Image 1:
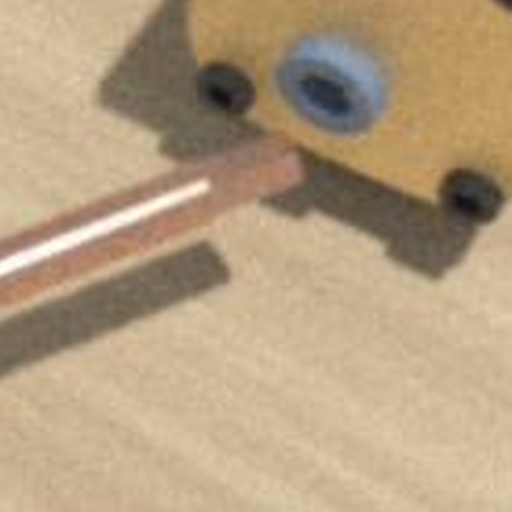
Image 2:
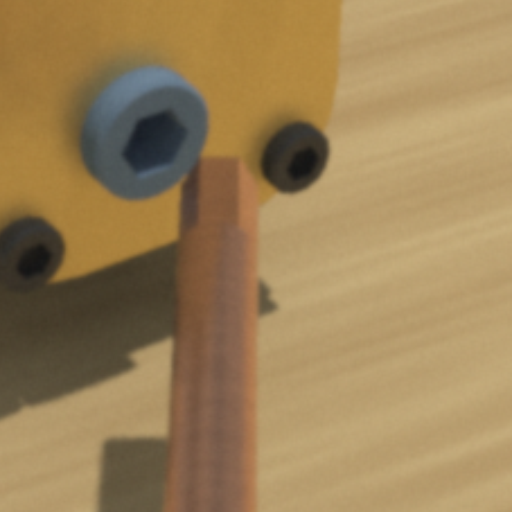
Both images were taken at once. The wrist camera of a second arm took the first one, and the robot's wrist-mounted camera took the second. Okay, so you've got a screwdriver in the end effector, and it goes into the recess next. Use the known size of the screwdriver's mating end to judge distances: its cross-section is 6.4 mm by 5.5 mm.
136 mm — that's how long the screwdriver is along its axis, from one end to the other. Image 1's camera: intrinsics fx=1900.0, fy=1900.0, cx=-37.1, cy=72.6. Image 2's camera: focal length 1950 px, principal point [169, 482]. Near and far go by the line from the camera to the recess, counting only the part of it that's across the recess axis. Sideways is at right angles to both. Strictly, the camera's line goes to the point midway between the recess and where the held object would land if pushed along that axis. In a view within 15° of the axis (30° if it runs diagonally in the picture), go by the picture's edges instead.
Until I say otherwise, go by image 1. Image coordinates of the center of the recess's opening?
[323, 97]

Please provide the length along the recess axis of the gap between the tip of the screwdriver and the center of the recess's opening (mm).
9.0 mm

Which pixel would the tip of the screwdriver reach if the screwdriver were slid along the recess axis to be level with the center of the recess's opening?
[330, 95]

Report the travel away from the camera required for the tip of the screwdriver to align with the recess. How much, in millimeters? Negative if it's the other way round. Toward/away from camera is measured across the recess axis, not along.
+1.0

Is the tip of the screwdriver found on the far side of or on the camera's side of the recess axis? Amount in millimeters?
camera's side, 1.0 mm

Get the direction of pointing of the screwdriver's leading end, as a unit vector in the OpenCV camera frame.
[0.92, -0.35, 0.19]

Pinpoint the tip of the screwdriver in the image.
[290, 155]

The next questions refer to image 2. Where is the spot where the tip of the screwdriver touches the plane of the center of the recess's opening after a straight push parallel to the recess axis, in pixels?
[162, 132]

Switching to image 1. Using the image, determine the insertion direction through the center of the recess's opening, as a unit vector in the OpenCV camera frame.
[0.54, -0.67, 0.51]

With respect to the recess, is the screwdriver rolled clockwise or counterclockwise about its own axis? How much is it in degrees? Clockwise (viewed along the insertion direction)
clockwise, 1°

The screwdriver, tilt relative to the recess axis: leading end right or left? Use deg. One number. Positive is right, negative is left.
+32

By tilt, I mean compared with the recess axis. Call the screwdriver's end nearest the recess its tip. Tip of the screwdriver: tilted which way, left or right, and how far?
32° to the right

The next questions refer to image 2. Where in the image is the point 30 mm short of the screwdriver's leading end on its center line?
[212, 423]

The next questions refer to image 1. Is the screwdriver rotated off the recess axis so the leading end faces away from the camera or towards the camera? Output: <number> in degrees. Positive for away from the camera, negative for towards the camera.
-12

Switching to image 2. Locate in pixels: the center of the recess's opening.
[155, 143]

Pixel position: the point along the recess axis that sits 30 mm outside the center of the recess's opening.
[361, 323]

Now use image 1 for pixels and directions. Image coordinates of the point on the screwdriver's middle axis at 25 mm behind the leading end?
[61, 248]

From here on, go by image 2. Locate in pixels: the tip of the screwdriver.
[219, 182]
